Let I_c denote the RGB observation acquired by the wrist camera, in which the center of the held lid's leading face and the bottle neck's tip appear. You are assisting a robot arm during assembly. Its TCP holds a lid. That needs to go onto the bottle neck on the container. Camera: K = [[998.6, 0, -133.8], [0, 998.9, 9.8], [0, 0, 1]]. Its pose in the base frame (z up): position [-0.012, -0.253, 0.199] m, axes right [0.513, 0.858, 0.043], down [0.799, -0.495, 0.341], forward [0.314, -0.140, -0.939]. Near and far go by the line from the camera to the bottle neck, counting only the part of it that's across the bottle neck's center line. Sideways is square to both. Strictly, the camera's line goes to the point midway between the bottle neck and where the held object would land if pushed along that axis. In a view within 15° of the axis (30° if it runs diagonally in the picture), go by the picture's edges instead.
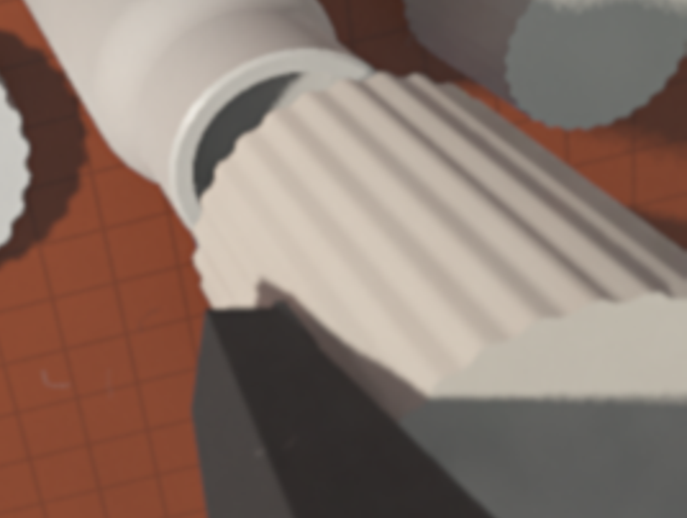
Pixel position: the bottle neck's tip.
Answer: [289, 161]

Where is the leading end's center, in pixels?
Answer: [355, 221]

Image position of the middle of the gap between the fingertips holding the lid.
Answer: [471, 346]

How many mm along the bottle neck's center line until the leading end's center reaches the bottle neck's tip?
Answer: 11.0 mm

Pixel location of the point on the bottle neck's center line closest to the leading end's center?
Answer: [342, 219]

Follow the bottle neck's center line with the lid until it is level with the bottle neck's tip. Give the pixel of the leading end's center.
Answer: [301, 163]

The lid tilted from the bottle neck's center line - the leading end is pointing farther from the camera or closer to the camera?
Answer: Closer

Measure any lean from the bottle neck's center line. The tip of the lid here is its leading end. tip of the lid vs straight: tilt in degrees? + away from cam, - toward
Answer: -2°

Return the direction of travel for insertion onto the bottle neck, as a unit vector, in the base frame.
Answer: [0.00, 0.00, -1.00]

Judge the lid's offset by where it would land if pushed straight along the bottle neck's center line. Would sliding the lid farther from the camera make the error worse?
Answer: Yes

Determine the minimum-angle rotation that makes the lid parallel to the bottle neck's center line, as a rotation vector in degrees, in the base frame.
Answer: [-1, -2, 0]

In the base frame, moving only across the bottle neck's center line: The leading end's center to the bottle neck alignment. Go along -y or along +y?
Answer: -y
